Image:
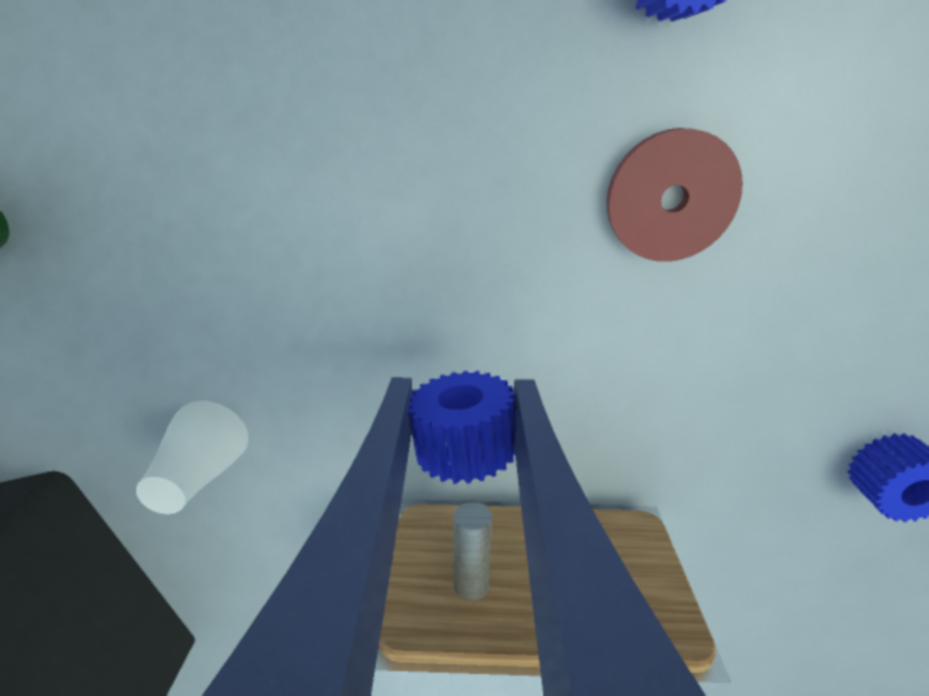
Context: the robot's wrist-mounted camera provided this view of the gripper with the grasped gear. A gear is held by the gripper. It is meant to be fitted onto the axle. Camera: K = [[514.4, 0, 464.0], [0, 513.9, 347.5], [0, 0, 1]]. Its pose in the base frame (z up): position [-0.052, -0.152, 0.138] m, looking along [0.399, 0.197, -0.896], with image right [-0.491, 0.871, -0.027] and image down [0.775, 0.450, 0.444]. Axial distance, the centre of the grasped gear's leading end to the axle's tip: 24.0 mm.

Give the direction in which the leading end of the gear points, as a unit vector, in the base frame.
[0.81, 0.58, 0.00]

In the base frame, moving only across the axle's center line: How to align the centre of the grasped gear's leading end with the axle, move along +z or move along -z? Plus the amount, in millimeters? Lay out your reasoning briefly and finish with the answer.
Move right ≈ 1.8 mm, along [-0.48, 0.88, 0.00]
Move to the far side ≈ 3.5 mm, along [0.00, 0.00, -1.00]
z: 1.8 × 0.0 + 3.5 × -1.0 = -3.5 mm
Answer: 3.5 mm -z

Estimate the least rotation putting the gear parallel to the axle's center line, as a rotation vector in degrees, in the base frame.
[0, 0, -7]

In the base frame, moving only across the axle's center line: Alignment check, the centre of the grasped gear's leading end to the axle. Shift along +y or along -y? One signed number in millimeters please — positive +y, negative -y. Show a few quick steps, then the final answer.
Move right ≈ 1.8 mm, along [-0.48, 0.88, 0.00]
Move to the far side ≈ 3.5 mm, along [0.00, 0.00, -1.00]
y: 1.8 × 0.88 + 3.5 × 0.0 = 1.6 mm
Answer: 1.6

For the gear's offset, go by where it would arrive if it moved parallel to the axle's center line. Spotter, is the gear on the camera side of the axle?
Yes

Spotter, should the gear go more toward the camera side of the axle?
No

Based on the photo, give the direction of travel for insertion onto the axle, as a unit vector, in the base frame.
[0.88, 0.48, 0.00]

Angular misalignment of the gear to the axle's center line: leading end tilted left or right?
Right

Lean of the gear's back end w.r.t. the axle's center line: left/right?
Left
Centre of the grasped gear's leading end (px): (467, 449)
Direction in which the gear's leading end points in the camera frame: [0.11, 0.89, 0.44]
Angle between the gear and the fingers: 90°
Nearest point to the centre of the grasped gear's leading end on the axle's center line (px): (475, 440)
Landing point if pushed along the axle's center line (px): (465, 525)
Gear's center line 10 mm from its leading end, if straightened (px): (467, 412)
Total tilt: 7°
